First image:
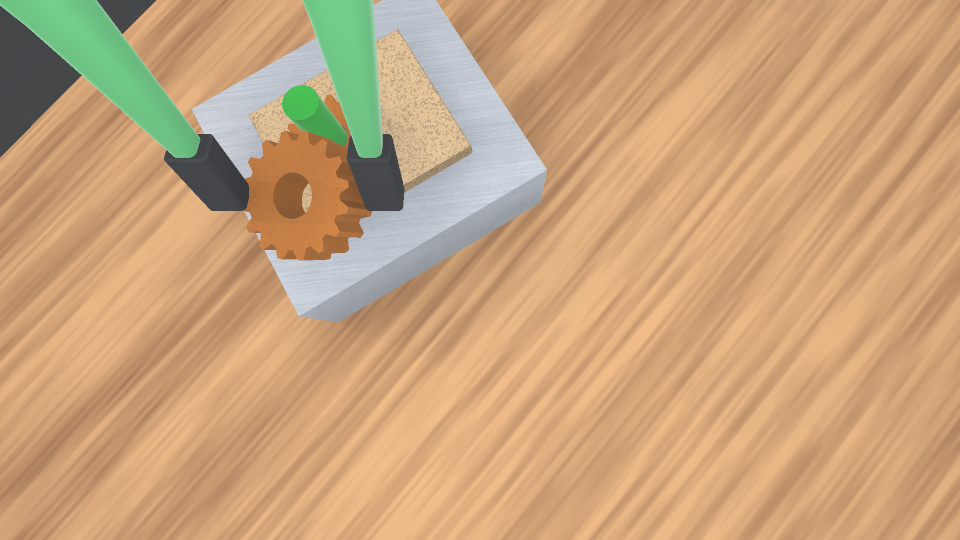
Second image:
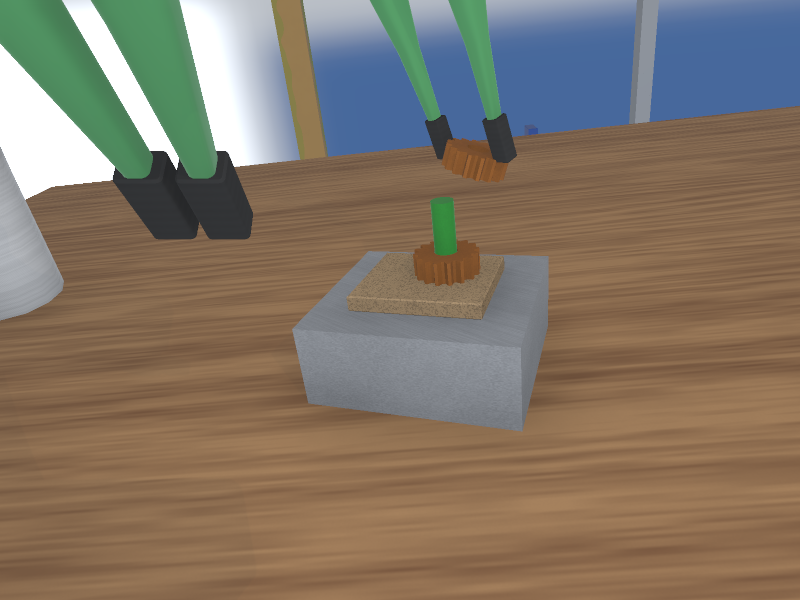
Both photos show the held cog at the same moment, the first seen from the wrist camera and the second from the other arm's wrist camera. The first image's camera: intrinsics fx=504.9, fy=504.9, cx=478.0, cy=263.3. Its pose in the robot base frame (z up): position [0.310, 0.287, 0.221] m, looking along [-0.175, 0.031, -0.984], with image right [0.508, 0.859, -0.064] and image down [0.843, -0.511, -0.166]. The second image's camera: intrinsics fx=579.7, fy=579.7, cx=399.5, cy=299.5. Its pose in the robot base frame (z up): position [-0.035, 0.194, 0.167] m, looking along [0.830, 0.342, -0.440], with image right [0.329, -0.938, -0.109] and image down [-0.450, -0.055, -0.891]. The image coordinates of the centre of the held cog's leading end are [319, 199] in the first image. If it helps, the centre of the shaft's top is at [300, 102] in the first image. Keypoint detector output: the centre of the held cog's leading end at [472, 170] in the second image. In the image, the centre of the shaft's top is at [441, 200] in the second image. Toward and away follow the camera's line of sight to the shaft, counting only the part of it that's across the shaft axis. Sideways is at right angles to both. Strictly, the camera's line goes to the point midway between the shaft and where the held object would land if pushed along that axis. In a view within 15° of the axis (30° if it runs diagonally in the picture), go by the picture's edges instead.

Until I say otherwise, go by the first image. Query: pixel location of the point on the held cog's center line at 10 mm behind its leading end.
[295, 196]

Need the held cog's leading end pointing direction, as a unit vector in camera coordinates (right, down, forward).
[0.31, -0.03, 0.95]

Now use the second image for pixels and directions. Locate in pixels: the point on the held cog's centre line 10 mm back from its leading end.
[477, 151]

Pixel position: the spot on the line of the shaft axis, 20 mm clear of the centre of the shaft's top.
[438, 157]

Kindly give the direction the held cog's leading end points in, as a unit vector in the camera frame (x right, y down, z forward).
[-0.20, 0.85, 0.50]

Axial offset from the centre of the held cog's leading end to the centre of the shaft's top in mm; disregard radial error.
5.5 mm

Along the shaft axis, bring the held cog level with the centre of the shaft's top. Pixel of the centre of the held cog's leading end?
[473, 181]

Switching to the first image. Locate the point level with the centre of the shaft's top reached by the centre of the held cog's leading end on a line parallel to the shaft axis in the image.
[327, 205]

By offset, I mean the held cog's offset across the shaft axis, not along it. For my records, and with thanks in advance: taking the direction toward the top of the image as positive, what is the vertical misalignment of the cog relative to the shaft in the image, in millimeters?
-15.5 mm

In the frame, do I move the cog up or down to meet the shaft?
up

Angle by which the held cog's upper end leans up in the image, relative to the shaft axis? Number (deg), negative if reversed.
-18

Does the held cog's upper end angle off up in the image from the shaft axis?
No

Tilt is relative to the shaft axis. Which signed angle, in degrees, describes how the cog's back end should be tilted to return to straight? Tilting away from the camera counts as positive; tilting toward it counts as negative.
-3°

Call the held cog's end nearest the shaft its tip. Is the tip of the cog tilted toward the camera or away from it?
toward

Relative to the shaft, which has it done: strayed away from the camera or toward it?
toward

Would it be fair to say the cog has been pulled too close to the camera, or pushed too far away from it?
pulled
